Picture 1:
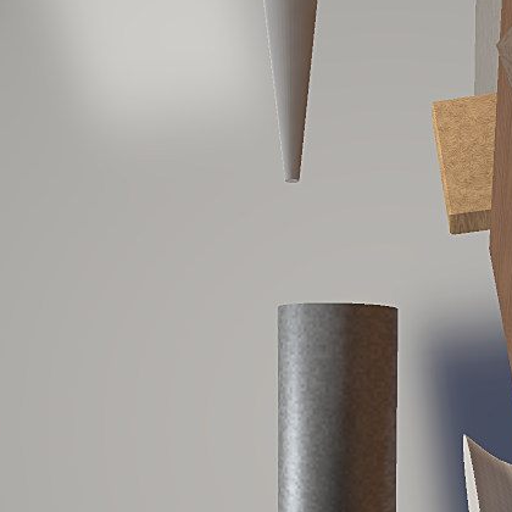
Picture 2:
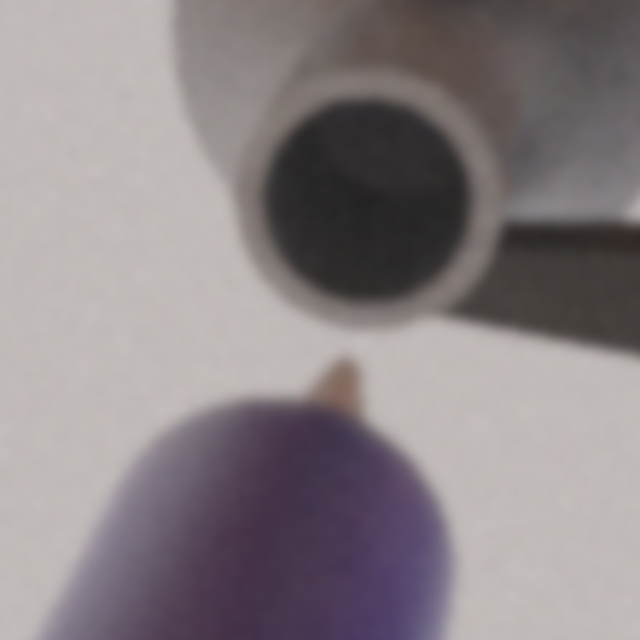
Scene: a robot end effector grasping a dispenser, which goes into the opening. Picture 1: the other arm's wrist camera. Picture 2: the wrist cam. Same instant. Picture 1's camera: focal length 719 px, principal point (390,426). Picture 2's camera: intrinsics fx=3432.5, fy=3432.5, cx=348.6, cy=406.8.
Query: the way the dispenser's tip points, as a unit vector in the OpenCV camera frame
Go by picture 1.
[0.00, 1.00, 0.07]
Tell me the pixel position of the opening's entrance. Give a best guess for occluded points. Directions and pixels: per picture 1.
(338,308)
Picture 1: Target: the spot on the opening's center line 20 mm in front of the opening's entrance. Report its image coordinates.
(339,114)
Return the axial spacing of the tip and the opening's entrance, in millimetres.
13
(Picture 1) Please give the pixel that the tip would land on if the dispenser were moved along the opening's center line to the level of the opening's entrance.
(292,308)
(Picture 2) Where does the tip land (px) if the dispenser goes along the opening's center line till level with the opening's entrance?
(370,302)
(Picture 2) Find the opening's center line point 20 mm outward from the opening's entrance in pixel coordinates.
(327,298)
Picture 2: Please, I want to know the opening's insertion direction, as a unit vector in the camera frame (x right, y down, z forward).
[0.09, -0.26, 0.96]
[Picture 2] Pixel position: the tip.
(346,372)
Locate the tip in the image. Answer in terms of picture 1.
(292,180)
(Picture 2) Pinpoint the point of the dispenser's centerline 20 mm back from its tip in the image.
(298,507)
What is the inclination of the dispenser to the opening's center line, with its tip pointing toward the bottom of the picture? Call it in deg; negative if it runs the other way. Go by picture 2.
-0.6
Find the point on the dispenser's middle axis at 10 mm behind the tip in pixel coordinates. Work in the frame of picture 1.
(291,82)
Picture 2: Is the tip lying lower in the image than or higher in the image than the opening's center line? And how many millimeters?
5 mm lower
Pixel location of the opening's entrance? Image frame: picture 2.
(367,201)
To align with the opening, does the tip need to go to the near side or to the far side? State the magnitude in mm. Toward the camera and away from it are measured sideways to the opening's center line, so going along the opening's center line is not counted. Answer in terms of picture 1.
1 mm to the near side
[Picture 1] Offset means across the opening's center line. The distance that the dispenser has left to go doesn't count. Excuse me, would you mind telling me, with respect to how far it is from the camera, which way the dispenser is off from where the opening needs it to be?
Too far from the camera
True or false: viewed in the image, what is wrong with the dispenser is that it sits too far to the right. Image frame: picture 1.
False
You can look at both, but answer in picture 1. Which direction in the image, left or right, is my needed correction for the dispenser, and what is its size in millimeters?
Right, 5 mm
